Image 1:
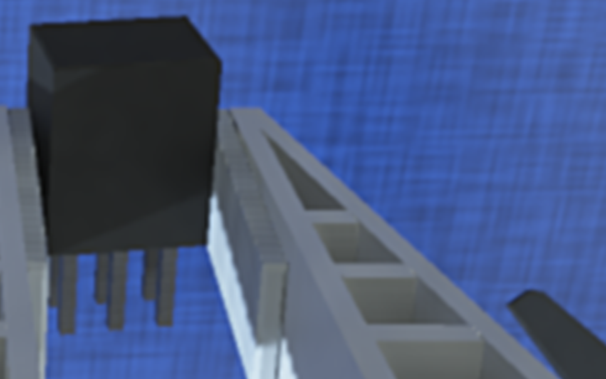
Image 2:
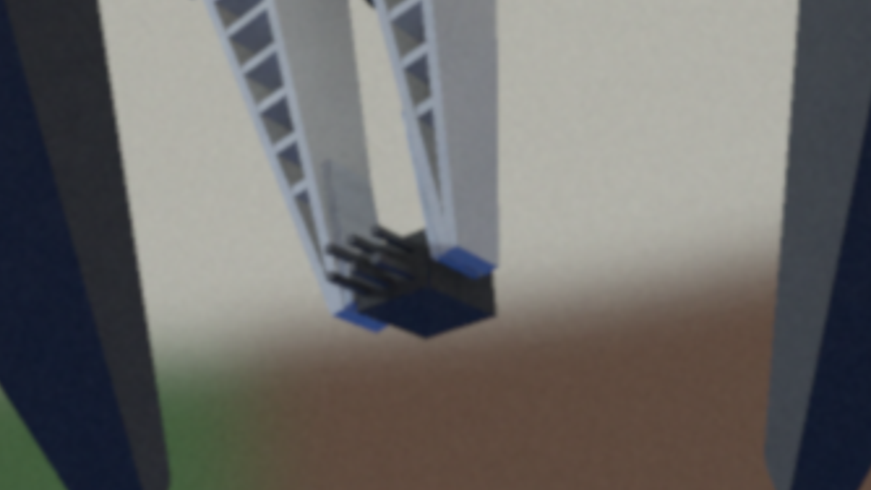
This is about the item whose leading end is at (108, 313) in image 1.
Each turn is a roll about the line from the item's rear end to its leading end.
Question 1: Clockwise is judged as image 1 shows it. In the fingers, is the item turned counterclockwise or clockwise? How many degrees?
Counterclockwise, 9 degrees

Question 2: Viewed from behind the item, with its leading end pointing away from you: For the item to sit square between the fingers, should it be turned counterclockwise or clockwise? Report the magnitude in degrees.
Clockwise, 9 degrees

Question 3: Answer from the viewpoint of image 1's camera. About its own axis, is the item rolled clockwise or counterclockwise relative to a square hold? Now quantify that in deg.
Counterclockwise, 9 degrees
